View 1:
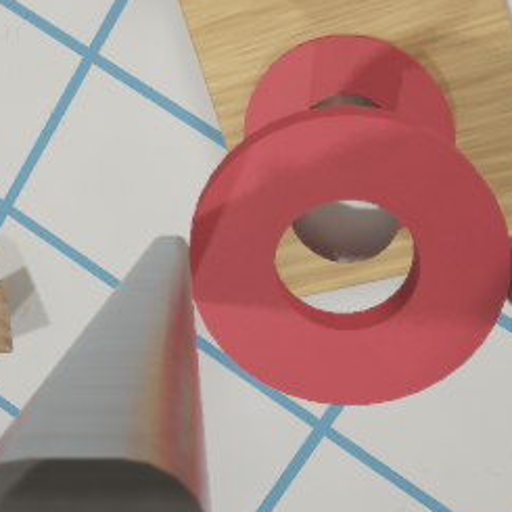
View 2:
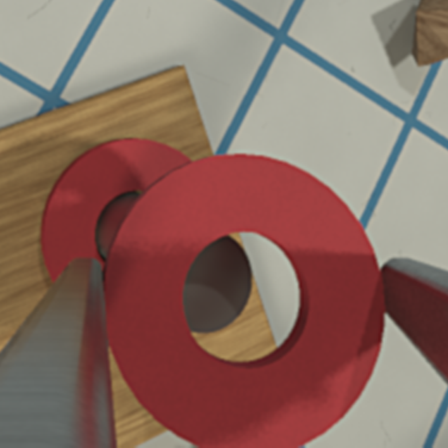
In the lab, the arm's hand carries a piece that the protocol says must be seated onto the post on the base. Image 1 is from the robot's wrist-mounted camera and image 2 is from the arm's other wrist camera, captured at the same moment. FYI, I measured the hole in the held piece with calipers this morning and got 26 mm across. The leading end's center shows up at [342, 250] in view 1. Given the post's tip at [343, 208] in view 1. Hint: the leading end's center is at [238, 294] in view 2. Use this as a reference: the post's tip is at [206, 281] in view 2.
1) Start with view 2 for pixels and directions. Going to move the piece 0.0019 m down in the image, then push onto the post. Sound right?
Not yet. Swing the piece's back end 9 degrees right and 7 degrees down in the image, pivoting on its leading end. Then make that move, and push it straight on.
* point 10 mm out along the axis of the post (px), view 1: [342, 225]
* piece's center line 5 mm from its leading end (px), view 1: [346, 265]
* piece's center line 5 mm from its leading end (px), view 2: [245, 298]
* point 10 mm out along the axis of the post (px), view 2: [224, 293]
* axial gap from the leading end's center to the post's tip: 0.0175 m
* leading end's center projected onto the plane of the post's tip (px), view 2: [205, 272]
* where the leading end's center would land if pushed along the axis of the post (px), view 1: [344, 217]
